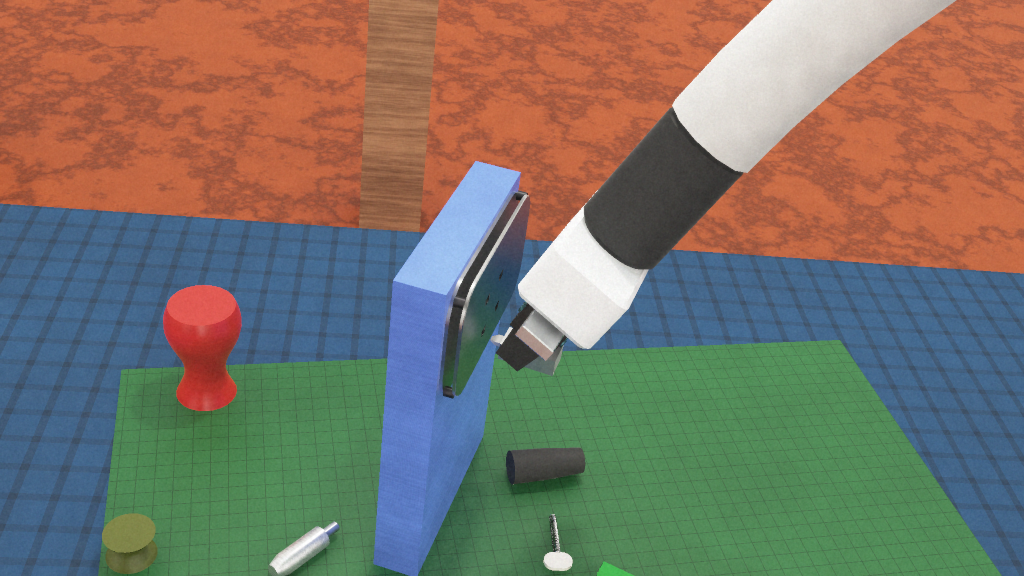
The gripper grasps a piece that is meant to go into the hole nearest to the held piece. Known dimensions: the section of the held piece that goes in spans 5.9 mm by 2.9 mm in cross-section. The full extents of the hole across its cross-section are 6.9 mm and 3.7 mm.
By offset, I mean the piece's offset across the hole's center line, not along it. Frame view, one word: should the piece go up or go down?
up
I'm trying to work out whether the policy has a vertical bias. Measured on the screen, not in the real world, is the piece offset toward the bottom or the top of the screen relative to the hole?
Bottom
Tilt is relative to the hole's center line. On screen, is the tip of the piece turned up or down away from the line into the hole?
up
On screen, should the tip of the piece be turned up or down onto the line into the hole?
down
